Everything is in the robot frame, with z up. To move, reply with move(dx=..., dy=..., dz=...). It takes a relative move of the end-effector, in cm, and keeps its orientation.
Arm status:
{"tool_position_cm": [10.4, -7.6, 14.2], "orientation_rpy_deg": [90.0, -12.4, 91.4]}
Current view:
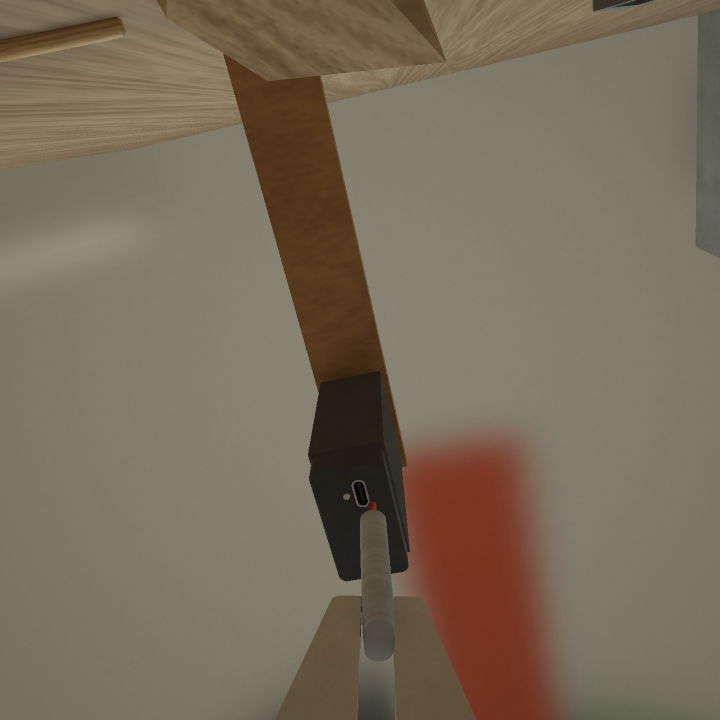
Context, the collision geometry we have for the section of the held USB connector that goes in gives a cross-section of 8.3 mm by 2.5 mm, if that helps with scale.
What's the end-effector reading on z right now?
14.2 cm

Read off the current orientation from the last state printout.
[90.0, -12.4, 91.4]
